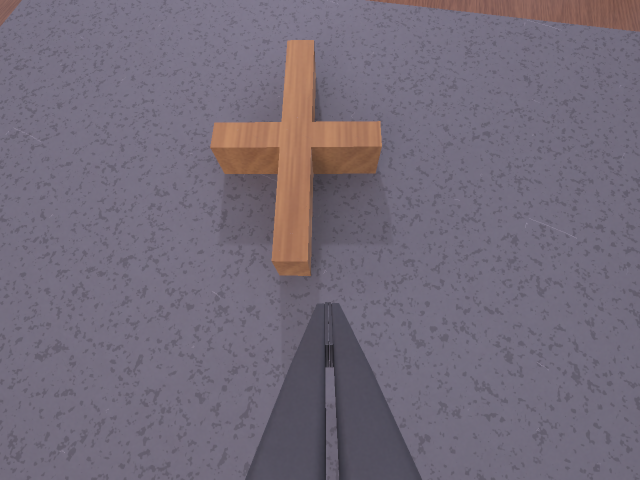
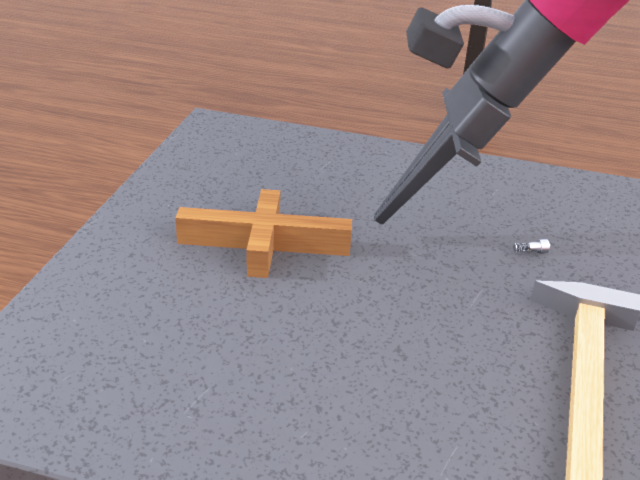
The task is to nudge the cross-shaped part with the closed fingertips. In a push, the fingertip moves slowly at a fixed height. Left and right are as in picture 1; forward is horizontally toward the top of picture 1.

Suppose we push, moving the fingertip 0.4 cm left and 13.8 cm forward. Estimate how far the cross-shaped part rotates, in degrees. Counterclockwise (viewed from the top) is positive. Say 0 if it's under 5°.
26

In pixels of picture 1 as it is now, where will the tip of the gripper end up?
[319, 90]

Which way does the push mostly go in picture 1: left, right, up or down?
up
